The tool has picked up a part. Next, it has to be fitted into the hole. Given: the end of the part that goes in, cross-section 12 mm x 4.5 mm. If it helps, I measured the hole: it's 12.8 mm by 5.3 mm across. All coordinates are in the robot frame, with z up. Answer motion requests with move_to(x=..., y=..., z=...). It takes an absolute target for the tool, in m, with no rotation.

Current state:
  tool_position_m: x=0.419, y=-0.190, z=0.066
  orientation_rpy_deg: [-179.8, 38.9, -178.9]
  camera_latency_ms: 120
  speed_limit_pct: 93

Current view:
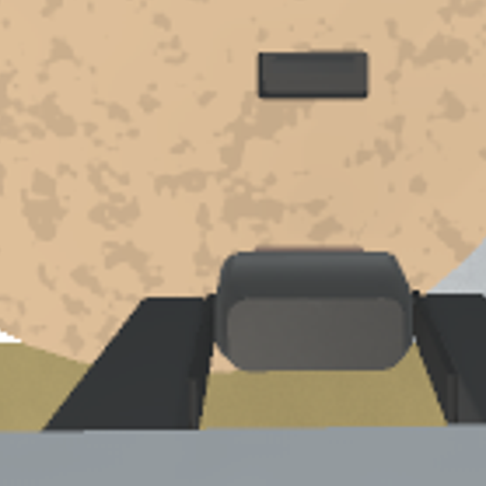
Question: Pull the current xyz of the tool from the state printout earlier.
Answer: x=0.419, y=-0.190, z=0.066
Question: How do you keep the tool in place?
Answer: move_to(x=0.419, y=-0.190, z=0.066)
